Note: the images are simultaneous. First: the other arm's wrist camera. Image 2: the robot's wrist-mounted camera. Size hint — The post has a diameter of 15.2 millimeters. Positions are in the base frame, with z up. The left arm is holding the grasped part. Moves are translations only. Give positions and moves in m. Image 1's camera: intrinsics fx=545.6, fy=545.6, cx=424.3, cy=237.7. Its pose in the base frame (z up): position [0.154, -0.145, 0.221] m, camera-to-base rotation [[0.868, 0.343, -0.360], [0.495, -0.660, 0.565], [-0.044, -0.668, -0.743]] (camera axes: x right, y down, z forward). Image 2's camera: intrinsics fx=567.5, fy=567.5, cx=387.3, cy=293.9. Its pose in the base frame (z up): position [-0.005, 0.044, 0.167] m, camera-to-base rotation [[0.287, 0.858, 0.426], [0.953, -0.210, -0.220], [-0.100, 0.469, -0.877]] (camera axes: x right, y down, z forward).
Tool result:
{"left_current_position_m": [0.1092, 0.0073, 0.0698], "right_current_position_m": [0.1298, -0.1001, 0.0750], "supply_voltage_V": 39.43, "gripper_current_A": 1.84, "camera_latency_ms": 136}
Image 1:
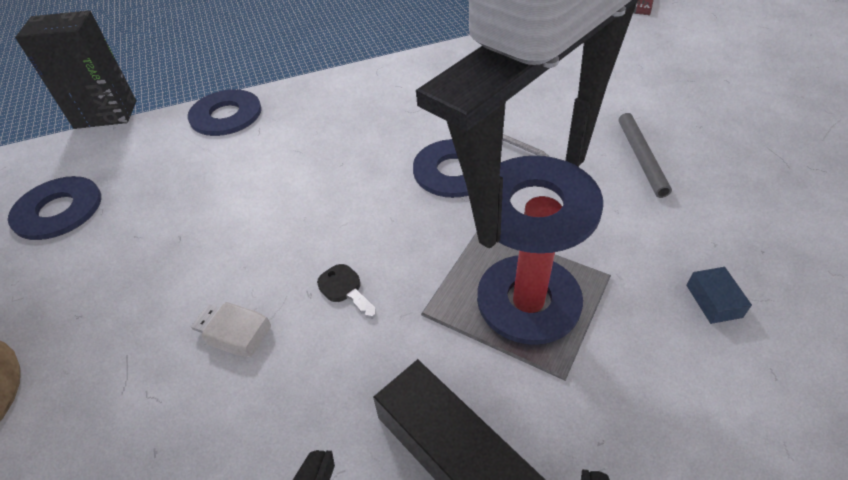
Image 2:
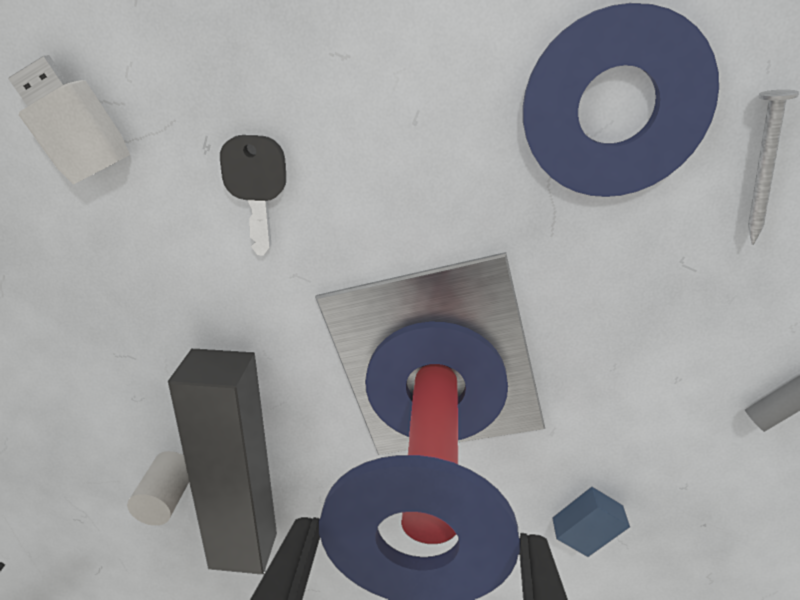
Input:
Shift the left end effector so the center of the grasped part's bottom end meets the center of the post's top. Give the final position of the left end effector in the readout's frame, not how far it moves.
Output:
[0.1119, 0.0095, 0.0668]
